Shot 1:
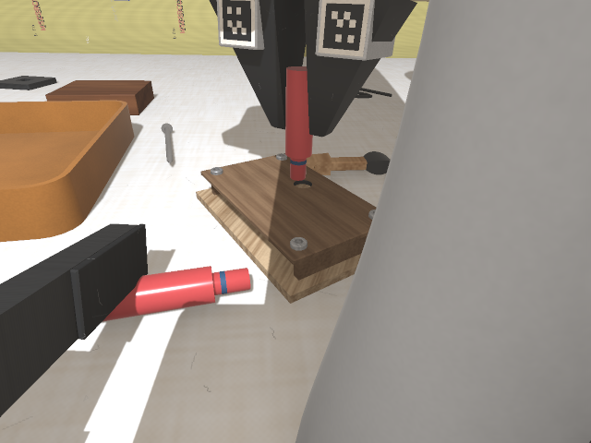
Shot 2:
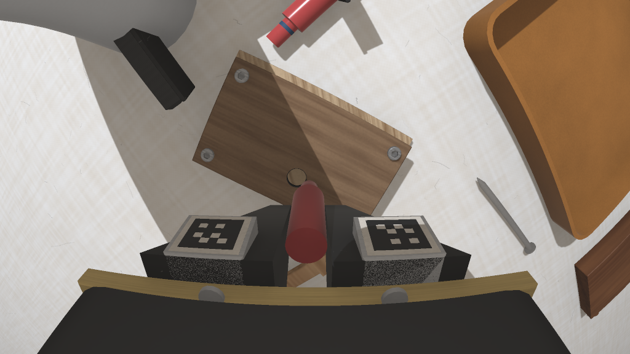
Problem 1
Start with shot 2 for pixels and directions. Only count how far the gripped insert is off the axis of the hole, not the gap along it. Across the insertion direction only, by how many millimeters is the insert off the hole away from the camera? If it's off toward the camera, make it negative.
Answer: +4 mm
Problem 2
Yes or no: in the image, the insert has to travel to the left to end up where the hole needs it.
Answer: Yes
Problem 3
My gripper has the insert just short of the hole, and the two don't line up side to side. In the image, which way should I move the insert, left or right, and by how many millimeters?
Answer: Left, 5 mm
